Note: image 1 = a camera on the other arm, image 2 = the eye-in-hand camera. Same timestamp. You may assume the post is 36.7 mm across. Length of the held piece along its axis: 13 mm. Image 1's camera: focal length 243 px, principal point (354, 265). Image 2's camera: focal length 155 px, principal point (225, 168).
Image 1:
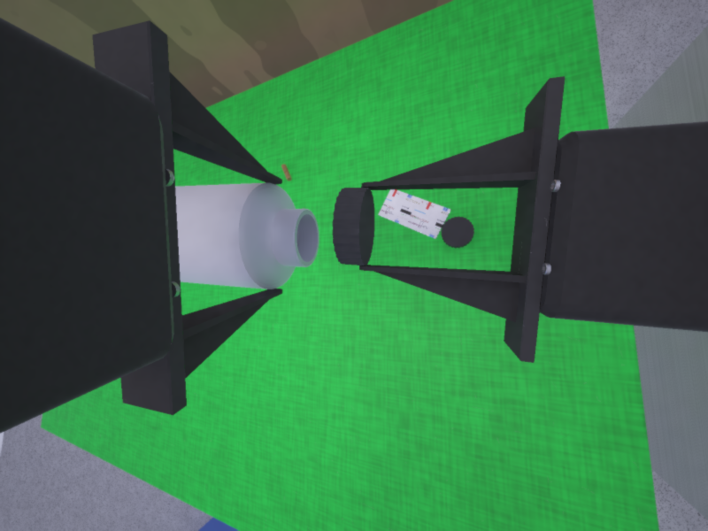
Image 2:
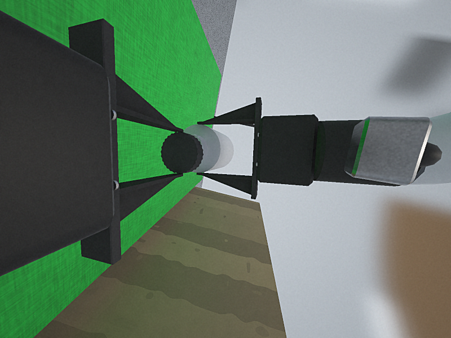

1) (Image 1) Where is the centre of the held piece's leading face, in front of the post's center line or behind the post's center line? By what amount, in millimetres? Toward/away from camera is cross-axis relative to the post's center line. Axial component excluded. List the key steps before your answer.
Image 1: leading end at (344, 226), post at (308, 238)
Image 2: leading end at (185, 153), post at (189, 148)
Let g be the gap along the axis, d the offset away from image 1's camera, and s the offset downward in image 1
s ≈ -7.1 mm
In image 1 it looks 20.2 mm out along the axis: 0.9 g + 0.43 d + 0.01 s = 20.2
In image 2 it looks 3.7 mm out along the axis: 0.48 g + 0.88 d + 0.08 s = 3.7
Solving: g = 27.3 mm, d = -10.1 mm
=> 10.1 mm in front

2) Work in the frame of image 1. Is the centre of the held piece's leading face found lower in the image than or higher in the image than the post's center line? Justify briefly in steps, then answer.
Leading end at (344, 226), post at (308, 238)
Gap along the axis ≈ 27.1 mm
Pushed straight on, it lands at (300, 226)
Its miss has a component of 11.7 px toward the top of the picture
Scale that way ≈ 1.65 px/mm
Offset = 11.7 / 1.65 = 7.1 mm
=> higher
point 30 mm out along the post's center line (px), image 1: (354, 239)
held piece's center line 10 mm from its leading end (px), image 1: (362, 227)
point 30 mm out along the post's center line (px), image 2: (175, 146)
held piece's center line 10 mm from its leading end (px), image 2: (180, 153)
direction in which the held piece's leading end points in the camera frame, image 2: [0.27, -0.06, 0.96]
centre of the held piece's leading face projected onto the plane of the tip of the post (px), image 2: (196, 153)

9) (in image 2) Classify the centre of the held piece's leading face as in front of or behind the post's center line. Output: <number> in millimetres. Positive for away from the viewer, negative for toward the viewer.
-10.3

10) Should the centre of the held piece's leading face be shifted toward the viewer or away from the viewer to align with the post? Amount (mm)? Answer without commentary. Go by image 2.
10.3 mm away
